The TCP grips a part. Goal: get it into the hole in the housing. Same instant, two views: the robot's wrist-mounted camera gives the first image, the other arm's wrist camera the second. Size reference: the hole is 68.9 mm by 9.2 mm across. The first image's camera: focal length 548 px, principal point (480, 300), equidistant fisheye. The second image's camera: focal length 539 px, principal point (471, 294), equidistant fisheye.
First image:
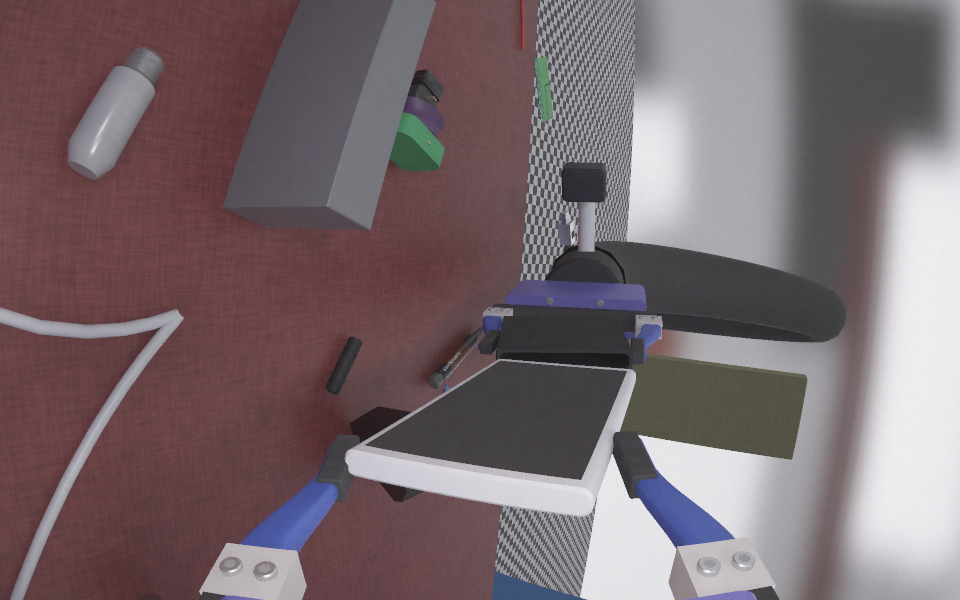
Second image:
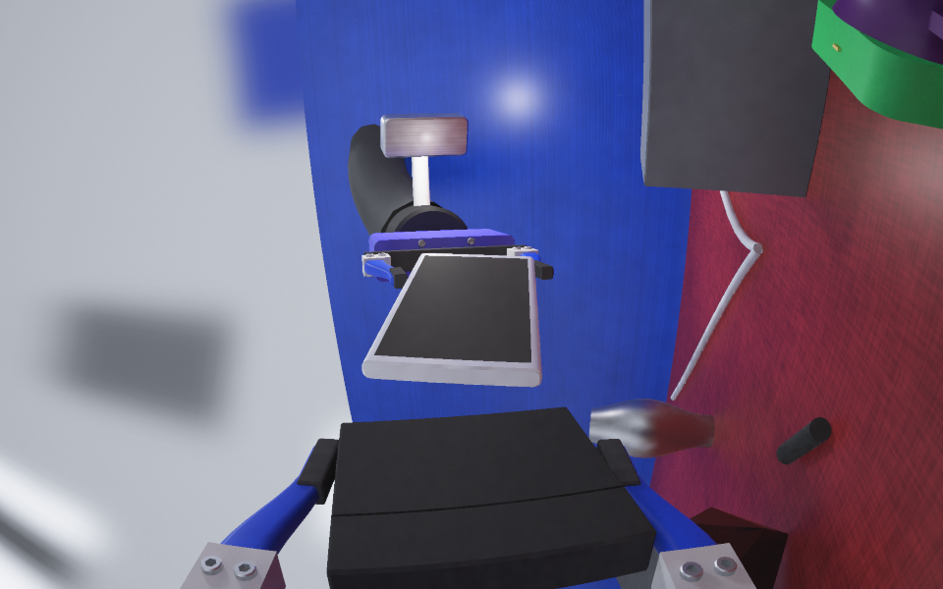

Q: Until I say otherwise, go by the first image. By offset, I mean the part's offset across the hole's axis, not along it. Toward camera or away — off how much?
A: 6.5 mm toward the camera.
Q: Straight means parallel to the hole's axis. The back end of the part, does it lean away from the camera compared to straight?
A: No
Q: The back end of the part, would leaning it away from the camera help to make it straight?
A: Yes
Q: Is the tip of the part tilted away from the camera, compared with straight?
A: Yes
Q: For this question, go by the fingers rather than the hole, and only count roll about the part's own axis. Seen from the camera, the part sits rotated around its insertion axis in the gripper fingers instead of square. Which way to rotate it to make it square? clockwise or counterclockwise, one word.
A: counterclockwise
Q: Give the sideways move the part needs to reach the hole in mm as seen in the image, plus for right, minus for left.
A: +1.1 mm
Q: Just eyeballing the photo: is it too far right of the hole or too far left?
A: It's too far left.
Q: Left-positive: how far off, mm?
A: 1.1 mm
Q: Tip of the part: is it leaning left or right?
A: Right.
